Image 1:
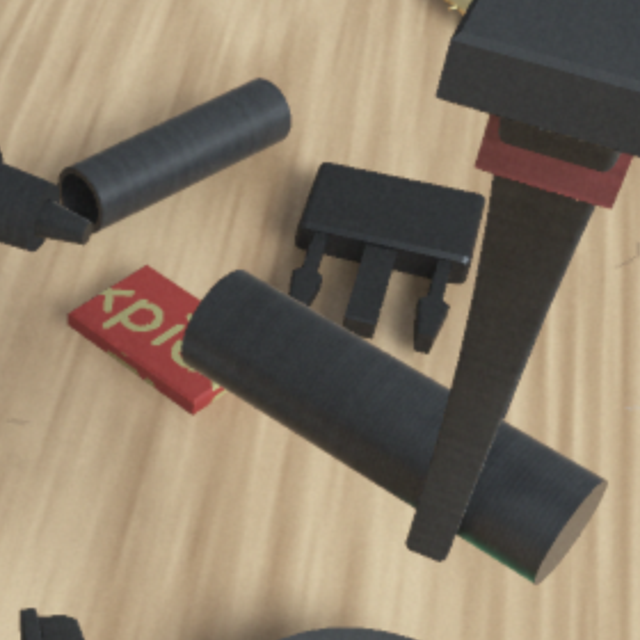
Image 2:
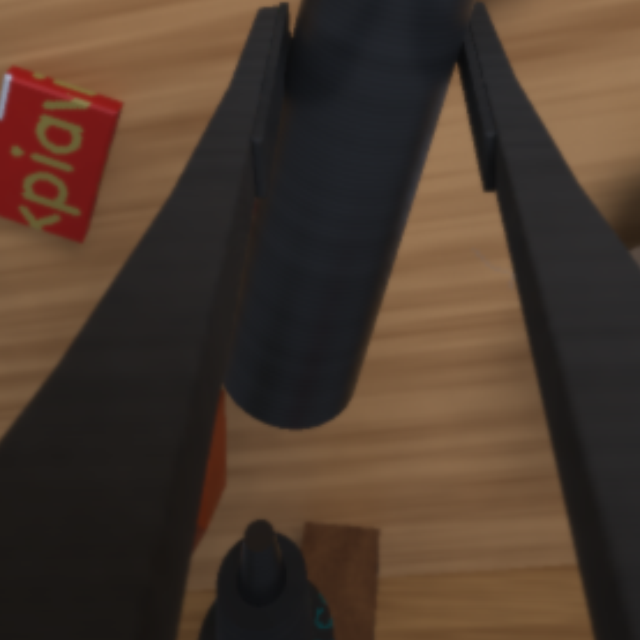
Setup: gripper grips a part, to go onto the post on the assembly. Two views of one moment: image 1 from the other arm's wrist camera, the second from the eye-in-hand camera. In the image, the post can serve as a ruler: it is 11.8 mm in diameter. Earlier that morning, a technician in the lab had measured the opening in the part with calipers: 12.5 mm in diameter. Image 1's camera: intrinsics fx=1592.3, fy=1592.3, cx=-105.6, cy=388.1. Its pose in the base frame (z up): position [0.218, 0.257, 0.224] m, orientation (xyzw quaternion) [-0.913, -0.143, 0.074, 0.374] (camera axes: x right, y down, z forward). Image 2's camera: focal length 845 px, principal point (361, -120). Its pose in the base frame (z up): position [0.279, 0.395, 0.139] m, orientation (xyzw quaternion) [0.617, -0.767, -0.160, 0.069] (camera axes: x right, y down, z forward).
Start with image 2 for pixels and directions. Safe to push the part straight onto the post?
Not yet. Swing the part's tail end 13 degrees left, pivoting on its leading end. Move the part 4.2 mm left and 2.9 mm to the near side. Then guide it straight on.
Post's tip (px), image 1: (87, 233)
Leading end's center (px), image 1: (214, 317)
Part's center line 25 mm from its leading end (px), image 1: (364, 408)
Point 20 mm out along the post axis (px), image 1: (214, 278)
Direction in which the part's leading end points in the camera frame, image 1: [-0.71, -0.51, 0.49]
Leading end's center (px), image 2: (287, 364)
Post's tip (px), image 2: (259, 535)
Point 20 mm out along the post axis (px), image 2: (250, 406)
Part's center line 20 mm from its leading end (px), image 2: (327, 218)
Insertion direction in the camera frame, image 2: [0.00, 0.94, 0.33]
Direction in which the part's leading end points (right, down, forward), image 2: [-0.23, 0.92, 0.31]
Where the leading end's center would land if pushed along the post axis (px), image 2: (293, 504)
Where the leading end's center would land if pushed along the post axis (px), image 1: (75, 266)
